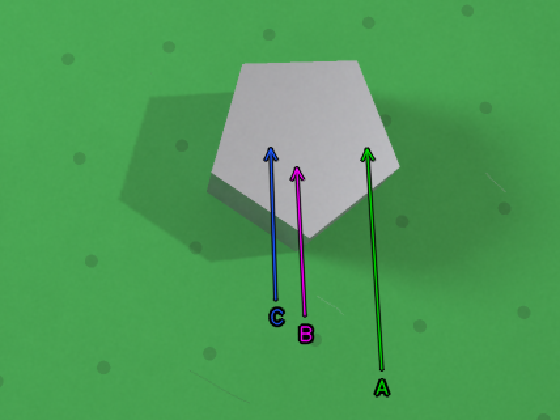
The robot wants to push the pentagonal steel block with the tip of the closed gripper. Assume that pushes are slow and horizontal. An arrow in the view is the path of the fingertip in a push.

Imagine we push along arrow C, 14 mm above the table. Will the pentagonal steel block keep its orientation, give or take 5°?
No.
